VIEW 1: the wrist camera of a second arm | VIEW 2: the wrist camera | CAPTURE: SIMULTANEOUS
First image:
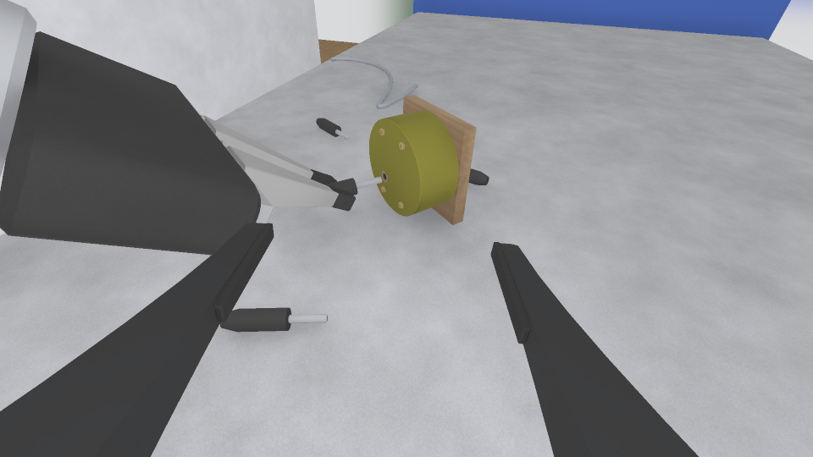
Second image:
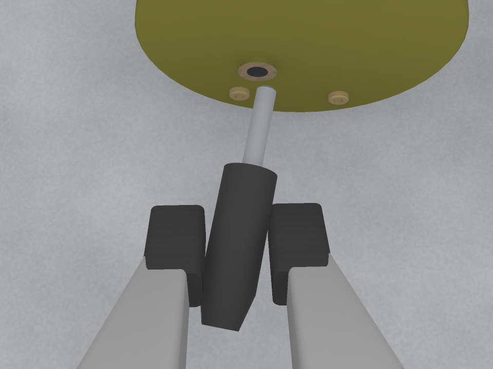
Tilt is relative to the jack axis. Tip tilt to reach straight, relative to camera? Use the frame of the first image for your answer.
8° away from the camera.

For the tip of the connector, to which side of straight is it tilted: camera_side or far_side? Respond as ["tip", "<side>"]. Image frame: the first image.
["tip", "camera_side"]

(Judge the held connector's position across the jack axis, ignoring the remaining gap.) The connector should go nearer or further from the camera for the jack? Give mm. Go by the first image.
Further, 2 mm.

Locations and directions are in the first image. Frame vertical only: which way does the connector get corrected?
Toward the top

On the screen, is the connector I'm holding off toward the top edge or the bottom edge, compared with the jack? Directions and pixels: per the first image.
bottom

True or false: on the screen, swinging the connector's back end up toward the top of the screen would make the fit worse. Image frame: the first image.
True
